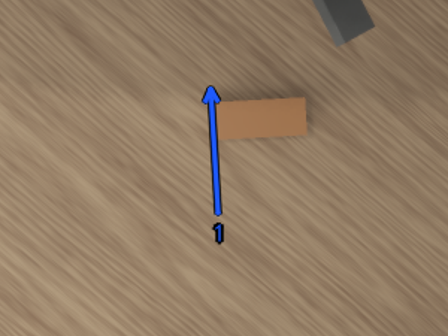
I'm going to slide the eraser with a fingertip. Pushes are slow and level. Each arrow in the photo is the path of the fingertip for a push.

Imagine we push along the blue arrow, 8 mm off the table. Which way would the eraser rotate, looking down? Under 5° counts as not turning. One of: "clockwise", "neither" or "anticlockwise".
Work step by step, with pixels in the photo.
The push goes from (218, 213) to (210, 89).
In the photo, it goes mostly up.
The center of mass is at (257, 118).
The push's line passes left of the center of mass.
Pushing up, left of the center of mass, turns it clockwise.
Answer: clockwise
